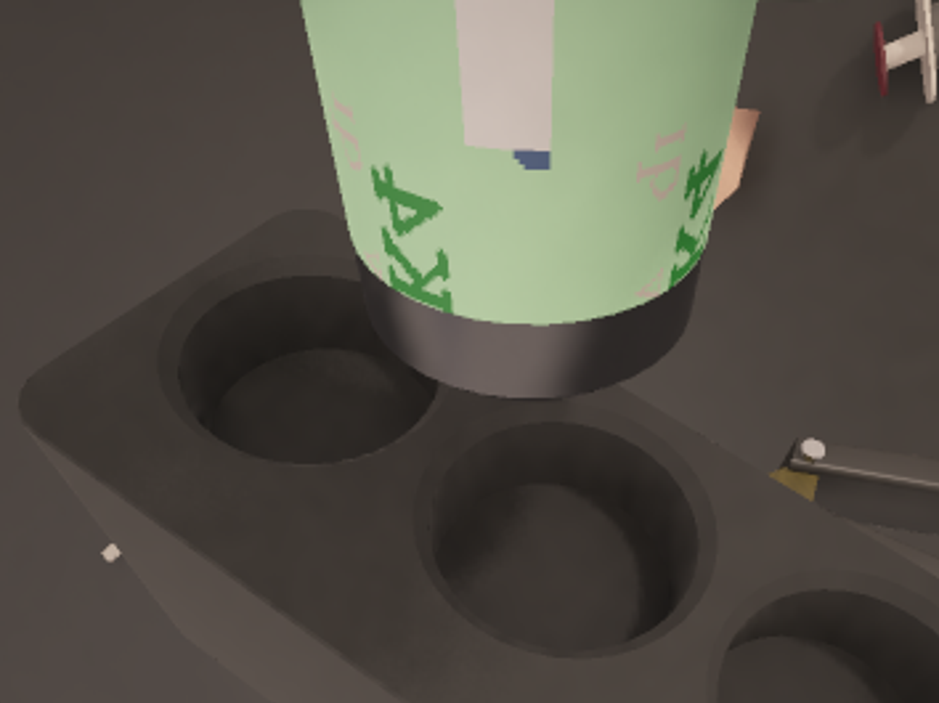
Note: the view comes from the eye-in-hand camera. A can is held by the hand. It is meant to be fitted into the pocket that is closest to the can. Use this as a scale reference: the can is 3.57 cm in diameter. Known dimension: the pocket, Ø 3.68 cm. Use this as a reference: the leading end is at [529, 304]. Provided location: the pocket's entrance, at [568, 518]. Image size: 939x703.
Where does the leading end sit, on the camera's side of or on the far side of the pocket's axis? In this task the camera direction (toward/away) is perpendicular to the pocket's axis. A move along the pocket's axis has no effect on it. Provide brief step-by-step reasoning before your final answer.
Leading end at [529, 304], pocket at [568, 518]
Gap along the axis ≈ 22.2 mm
Pushed straight in, it lands at [514, 438]
Its miss has a component of 69.8 px away from the camera
Scale that way ≈ 5.88 px/mm
Offset = 69.8 / 5.88 = 11.9 mm
So: Far side
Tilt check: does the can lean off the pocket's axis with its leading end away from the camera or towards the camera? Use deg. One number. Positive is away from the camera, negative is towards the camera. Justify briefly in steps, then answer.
Leading end at [529, 304]
20 mm back along its center line: [529, 99]
If it were straight, that would be at [551, 113]
The difference has a component of 11.2 px away from the camera
At about 6.56 px/mm, that's 11.2 / 6.56 = 1.7 mm
Its back end leans asin(1.7 / 20) = 5° that way, so its leading end points towards the camera
So: -5
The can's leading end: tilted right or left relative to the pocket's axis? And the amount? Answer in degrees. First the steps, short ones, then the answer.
Leading end at [529, 304]
20 mm back along its center line: [529, 99]
If it were straight, that would be at [551, 113]
The difference has a component of 24.6 px left
At about 11.39 px/mm, that's 24.6 / 11.39 = 2.2 mm
Its back end leans asin(2.2 / 20) = 6° that way, so its leading end points right
So: 6° right
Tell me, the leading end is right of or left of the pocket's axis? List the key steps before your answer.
Leading end at [529, 304], pocket at [568, 518]
Gap along the axis ≈ 22.2 mm
Pushed straight in, it lands at [514, 438]
Its miss has a component of 66.7 px left
Scale that way ≈ 7.36 px/mm
Offset = 66.7 / 7.36 = 9.1 mm
So: Left
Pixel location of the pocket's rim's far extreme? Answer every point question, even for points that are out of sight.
[583, 415]
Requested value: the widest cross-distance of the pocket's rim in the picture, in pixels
276
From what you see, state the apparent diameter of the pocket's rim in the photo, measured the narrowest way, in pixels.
227
